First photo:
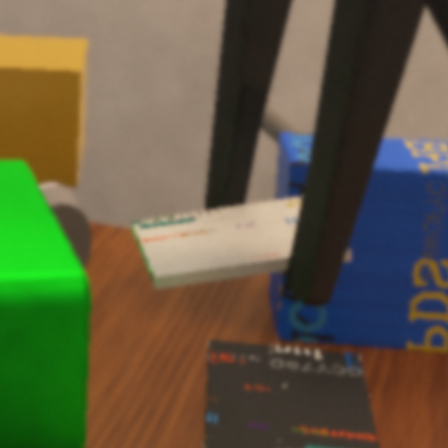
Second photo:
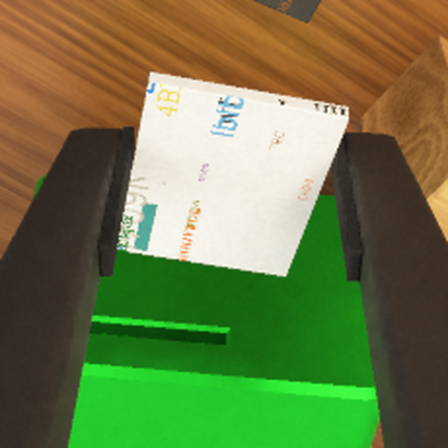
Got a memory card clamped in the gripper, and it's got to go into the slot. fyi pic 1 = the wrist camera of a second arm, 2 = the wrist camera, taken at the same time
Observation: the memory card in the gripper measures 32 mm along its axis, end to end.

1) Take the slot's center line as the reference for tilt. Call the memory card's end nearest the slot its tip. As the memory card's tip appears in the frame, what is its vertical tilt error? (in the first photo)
Tip tilted down
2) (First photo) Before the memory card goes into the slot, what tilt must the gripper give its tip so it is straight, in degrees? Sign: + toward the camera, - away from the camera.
+9°
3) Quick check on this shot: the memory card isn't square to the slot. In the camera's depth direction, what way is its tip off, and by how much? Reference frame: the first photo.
Away from the camera, 9°
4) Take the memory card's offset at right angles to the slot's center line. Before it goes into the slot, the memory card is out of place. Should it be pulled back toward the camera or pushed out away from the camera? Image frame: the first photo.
Pushed out
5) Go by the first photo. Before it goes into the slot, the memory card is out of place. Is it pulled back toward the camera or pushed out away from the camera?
Pulled back
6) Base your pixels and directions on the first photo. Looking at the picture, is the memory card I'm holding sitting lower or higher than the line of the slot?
lower
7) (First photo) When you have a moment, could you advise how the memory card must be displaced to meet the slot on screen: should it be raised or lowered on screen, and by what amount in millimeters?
Raised, 2.7 mm
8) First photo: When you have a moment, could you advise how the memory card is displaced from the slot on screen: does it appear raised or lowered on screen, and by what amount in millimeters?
Lowered, 2.7 mm
